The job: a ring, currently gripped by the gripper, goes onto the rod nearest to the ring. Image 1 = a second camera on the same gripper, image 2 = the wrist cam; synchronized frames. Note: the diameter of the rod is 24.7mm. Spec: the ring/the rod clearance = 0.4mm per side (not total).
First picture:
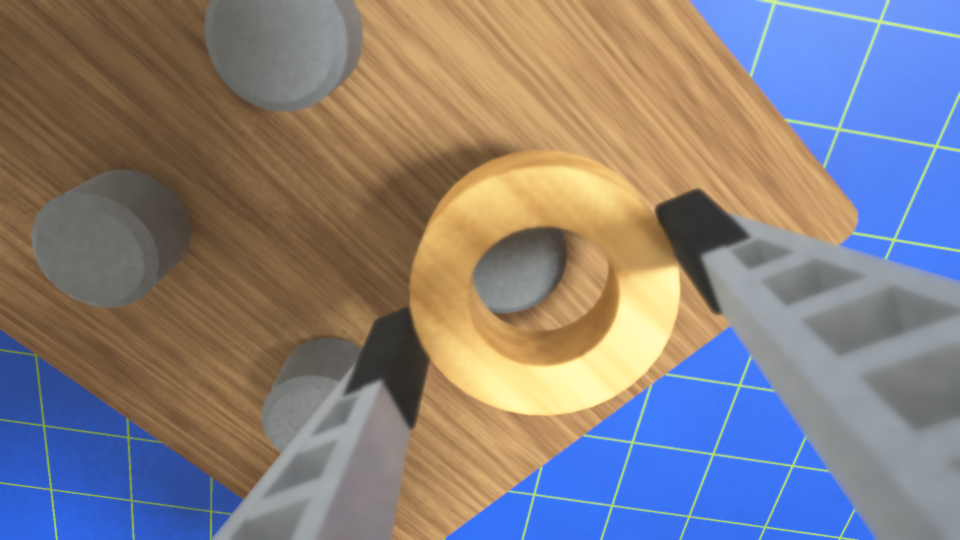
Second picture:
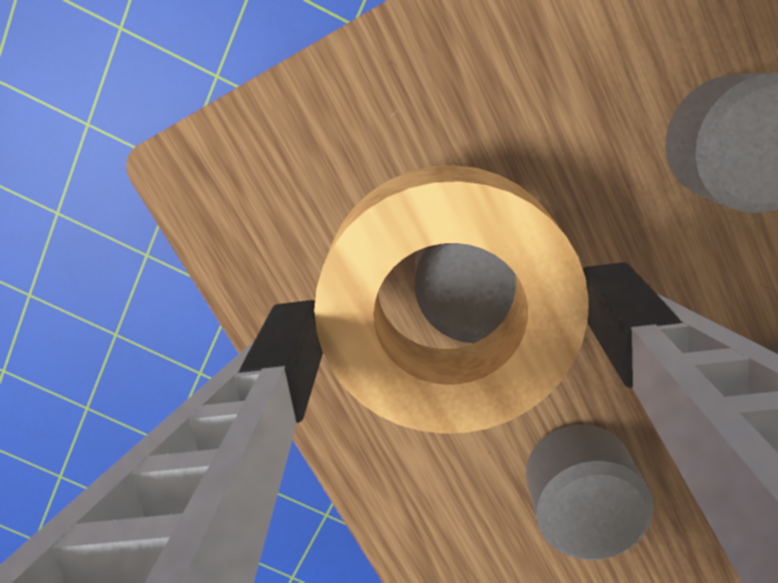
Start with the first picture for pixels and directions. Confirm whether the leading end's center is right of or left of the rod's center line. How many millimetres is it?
Right, 6.5 mm
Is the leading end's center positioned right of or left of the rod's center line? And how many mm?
Right, 6.5 mm
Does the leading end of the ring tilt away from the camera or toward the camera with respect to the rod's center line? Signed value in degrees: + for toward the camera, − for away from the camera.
-4
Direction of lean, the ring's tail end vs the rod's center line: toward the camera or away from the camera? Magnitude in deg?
Toward, 4 degrees
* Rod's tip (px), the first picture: (504, 261)
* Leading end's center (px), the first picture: (539, 269)
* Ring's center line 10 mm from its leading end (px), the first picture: (542, 289)
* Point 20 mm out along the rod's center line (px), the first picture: (507, 309)
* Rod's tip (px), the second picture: (478, 287)
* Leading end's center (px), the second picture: (446, 286)
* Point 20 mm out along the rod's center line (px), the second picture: (488, 321)
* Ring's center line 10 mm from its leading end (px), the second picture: (449, 307)
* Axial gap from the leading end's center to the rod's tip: 4.7 mm
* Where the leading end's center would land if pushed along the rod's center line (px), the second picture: (445, 279)
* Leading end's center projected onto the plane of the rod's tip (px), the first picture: (538, 259)
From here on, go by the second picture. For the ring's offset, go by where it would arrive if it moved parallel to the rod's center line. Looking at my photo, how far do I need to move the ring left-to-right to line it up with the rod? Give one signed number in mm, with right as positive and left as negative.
+5.9 mm
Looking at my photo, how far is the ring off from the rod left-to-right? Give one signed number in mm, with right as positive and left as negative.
-5.9 mm
